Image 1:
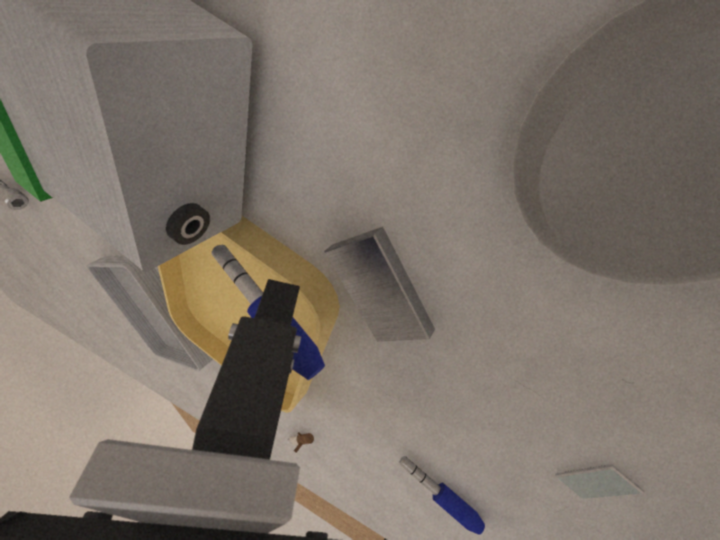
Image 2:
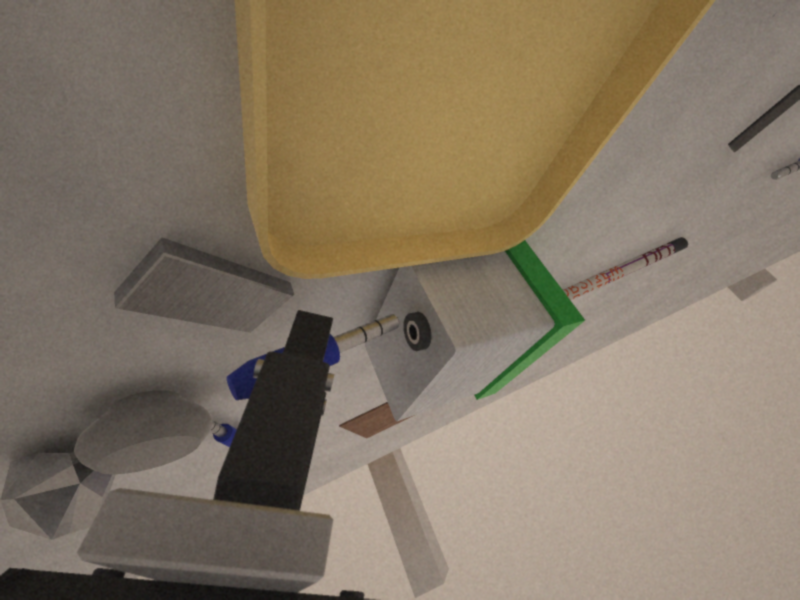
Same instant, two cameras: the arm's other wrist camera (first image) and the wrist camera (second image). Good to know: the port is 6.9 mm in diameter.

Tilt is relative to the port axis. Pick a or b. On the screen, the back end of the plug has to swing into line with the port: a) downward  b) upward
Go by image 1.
b
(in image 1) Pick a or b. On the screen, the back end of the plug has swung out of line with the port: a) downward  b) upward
a
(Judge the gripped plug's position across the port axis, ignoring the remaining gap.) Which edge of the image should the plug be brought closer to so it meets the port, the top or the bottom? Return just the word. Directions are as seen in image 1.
top
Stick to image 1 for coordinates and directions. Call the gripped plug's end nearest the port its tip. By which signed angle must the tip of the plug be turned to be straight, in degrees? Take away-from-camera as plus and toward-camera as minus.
-4°
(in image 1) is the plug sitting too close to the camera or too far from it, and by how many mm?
too far from the camera, 7.5 mm
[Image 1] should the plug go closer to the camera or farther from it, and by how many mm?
closer to the camera, 7.5 mm
